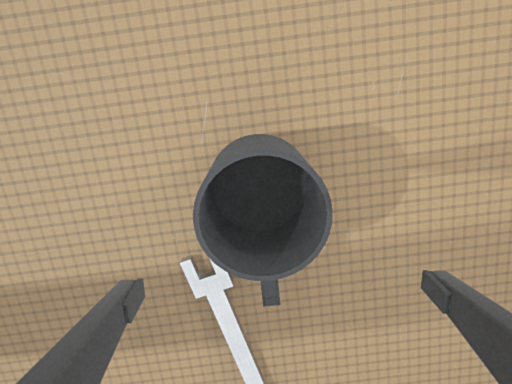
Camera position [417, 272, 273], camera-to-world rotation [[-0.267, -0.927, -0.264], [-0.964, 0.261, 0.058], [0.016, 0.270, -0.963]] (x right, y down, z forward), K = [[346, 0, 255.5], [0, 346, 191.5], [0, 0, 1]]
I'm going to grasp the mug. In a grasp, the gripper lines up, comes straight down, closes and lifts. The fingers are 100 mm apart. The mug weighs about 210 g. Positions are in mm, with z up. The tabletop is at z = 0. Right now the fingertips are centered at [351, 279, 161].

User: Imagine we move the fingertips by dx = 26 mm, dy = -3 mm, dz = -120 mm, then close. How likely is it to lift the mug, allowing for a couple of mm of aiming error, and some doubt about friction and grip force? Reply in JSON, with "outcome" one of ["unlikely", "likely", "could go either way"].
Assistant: {"outcome": "unlikely"}
